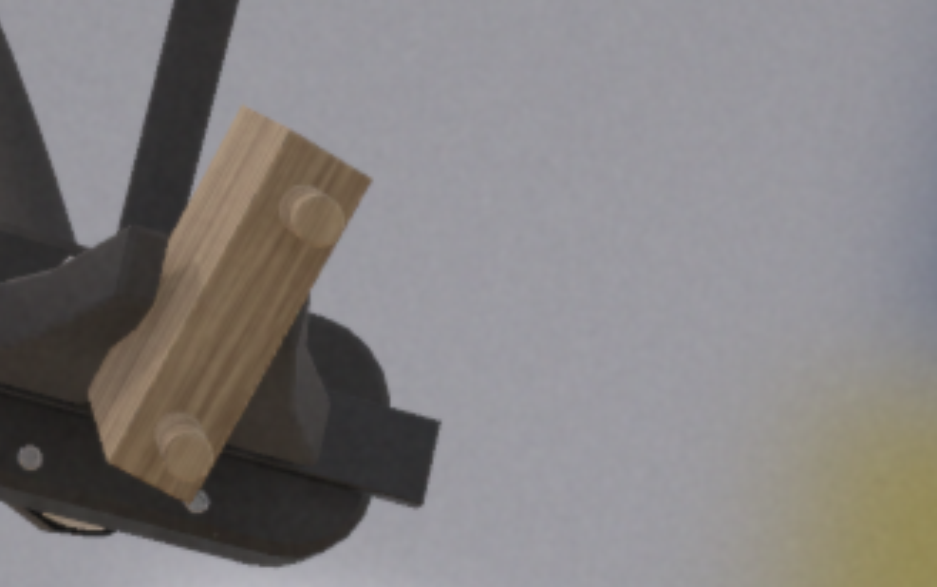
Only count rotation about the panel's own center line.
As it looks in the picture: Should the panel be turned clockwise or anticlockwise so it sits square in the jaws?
anticlockwise

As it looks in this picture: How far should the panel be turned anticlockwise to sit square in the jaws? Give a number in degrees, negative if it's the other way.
13

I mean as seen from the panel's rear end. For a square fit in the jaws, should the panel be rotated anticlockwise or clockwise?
clockwise

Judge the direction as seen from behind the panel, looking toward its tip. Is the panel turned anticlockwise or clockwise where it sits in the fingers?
anticlockwise
